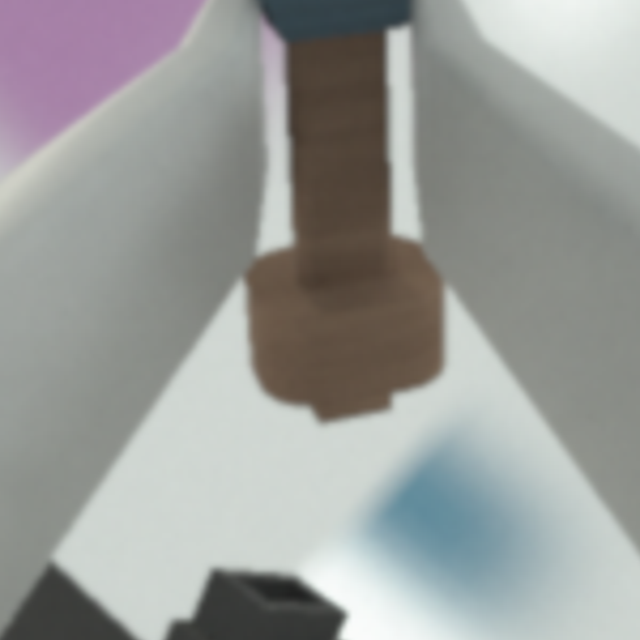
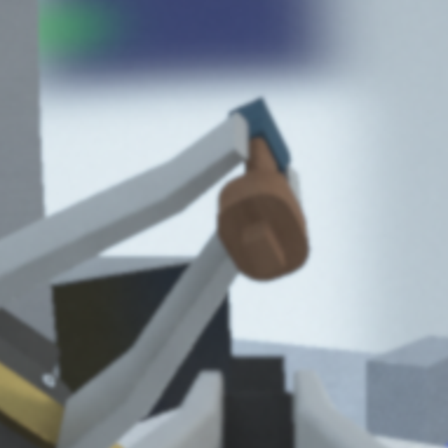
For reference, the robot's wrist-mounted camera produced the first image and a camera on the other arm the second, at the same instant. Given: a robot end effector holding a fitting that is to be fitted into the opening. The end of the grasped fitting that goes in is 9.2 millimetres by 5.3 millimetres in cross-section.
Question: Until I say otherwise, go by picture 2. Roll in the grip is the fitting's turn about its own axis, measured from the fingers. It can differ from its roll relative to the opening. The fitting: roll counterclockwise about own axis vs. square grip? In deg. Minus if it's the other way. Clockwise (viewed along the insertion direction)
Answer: +16.9
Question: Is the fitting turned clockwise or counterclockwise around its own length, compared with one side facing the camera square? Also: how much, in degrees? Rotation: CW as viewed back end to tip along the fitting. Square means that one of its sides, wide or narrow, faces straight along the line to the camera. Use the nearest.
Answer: 23.0° clockwise
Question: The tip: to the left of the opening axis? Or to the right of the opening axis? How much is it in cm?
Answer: 0.15 cm right
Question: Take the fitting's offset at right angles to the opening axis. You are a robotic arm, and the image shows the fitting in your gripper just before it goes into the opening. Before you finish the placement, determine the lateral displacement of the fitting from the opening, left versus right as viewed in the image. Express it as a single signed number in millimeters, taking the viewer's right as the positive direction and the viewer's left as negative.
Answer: +1.5 mm
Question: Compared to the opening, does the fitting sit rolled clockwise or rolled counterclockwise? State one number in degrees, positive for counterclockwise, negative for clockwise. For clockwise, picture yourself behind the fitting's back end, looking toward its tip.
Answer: -23.7
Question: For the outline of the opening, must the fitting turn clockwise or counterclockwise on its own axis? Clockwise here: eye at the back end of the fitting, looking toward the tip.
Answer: counterclockwise
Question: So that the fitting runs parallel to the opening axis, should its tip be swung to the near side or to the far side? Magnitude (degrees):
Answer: 32.4° to the far side
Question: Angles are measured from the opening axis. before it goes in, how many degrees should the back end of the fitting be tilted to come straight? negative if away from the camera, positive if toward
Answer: +32.4°
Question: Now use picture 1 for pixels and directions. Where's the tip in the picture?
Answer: (349, 407)
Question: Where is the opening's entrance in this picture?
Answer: (281, 590)
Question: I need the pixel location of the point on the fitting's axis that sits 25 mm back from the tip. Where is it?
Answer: (341, 217)
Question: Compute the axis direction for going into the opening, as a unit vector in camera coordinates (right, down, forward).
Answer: [-0.37, 0.93, -0.08]
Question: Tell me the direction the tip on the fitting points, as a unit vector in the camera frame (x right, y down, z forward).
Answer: [0.02, 0.95, 0.32]
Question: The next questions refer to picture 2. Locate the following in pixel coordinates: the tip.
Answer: (264, 255)
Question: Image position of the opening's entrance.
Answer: (258, 366)
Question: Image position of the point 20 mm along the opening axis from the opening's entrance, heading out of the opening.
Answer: (257, 274)
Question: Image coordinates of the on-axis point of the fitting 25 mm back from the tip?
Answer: (261, 198)
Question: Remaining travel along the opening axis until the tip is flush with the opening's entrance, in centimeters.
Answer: 2.39 cm
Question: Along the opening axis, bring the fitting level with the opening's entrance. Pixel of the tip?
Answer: (265, 365)
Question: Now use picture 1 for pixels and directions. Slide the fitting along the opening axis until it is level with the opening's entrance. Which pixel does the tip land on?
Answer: (276, 585)
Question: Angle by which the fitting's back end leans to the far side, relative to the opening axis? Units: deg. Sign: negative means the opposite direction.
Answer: -26.2
